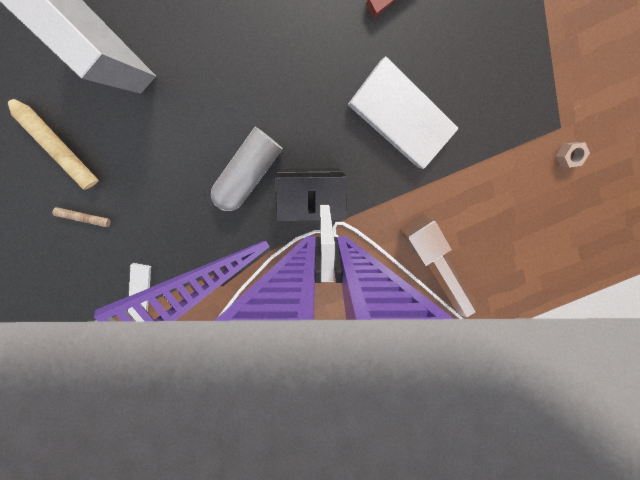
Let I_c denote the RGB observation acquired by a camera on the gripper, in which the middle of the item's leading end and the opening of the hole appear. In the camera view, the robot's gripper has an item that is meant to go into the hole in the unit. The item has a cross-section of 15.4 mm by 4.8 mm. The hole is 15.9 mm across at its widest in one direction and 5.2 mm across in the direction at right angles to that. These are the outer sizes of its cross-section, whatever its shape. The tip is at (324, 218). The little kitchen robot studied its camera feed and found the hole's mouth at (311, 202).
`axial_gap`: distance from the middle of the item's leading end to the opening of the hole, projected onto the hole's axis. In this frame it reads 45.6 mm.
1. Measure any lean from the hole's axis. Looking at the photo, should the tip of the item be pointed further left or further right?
It should be pointed further left.
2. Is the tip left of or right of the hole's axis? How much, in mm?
5.2 mm right
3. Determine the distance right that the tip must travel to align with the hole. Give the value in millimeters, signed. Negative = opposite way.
-5.2
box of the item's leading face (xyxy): [320, 204, 329, 231]
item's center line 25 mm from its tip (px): (325, 231)
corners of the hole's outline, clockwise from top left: (307, 191), (315, 190), (315, 213), (308, 213)
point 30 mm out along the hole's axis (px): (314, 212)
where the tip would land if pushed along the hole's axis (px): (319, 201)
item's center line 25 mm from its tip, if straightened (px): (329, 231)
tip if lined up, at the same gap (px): (315, 219)
